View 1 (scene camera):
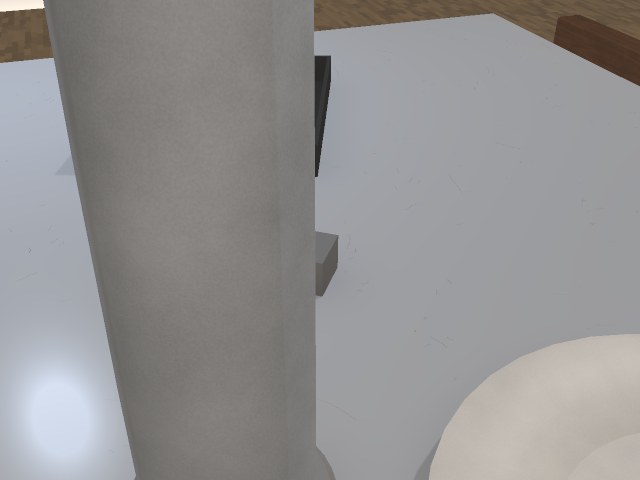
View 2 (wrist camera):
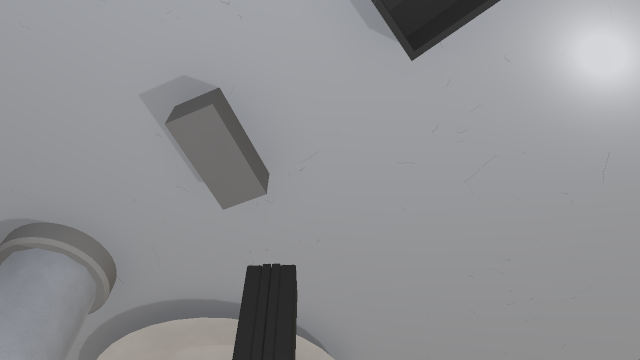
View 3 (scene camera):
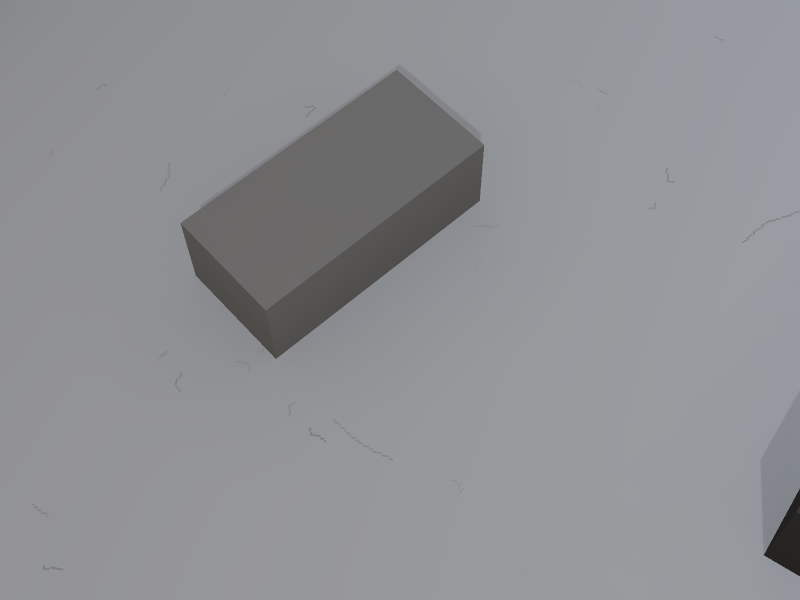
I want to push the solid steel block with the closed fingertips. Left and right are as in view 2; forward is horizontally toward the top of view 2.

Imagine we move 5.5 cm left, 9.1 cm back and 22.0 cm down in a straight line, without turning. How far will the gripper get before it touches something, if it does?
About 20.4 cm
